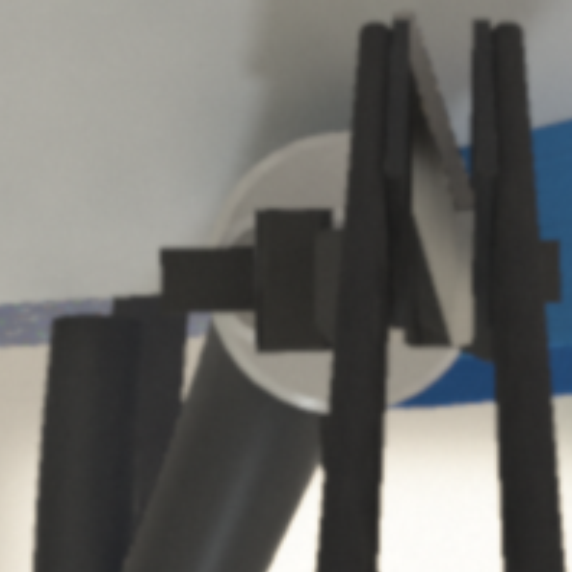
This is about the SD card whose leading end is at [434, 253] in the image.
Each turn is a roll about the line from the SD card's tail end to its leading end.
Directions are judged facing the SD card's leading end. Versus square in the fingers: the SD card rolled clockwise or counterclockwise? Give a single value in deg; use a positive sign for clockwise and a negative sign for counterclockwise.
15
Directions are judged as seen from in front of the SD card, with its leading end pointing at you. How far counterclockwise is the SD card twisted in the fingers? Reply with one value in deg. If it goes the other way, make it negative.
-15
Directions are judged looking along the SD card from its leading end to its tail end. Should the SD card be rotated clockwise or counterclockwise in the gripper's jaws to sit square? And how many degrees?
15 degrees counterclockwise
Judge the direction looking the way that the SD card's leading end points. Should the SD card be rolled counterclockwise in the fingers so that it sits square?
no
